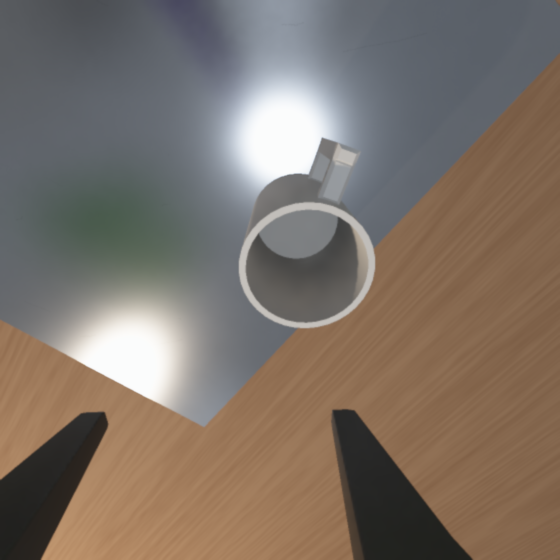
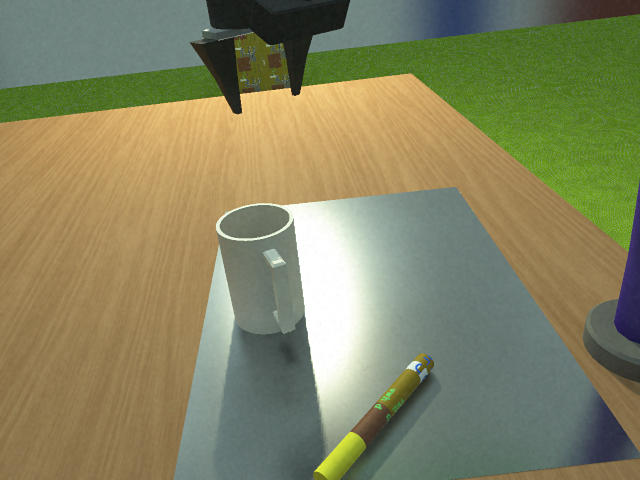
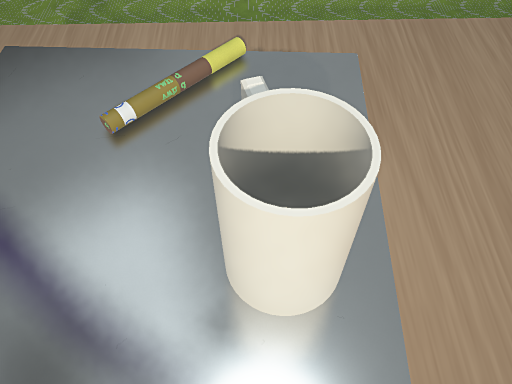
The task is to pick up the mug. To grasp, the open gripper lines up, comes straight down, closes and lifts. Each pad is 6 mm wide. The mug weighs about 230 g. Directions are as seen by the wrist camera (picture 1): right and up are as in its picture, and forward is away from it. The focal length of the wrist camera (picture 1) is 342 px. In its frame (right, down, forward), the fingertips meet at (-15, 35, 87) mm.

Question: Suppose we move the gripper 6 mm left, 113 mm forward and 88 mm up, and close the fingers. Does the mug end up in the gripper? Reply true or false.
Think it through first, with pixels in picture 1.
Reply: Open fingertips: (193, 189) and (291, 188)
Their height above the table: 67 mm
Way in: a finger hits the mug at (295, 207).
Answer: false

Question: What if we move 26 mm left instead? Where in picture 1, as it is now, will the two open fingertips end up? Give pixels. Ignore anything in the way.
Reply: (4, 418) and (229, 416)

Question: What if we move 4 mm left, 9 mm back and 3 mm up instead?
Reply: (70, 421) and (320, 418)

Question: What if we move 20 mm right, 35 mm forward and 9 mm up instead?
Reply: (212, 352) and (372, 350)

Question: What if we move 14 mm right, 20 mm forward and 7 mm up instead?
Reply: (182, 369) and (365, 367)

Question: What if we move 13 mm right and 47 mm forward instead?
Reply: (201, 369) and (346, 368)

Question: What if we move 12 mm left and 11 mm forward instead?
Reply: (83, 402) and (282, 400)

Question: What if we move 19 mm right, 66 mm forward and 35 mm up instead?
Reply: (223, 280) and (351, 279)
